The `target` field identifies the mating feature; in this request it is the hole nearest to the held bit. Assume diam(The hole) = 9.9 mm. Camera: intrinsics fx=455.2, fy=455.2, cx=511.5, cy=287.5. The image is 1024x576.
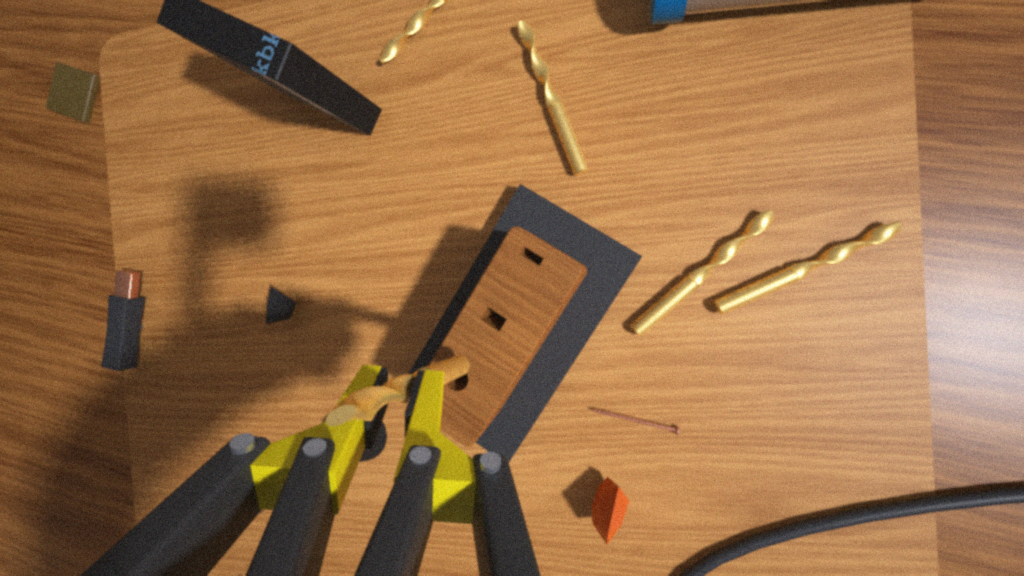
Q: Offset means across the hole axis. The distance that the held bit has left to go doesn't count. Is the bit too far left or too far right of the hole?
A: right
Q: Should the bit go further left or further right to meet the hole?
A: left
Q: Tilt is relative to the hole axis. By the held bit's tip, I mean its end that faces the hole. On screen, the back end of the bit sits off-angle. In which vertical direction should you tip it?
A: Down
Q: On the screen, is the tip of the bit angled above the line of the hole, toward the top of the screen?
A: No
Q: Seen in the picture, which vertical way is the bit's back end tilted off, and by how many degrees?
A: Up, 3.9°
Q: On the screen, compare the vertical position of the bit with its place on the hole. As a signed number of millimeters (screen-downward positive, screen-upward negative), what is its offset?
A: -8.4 mm
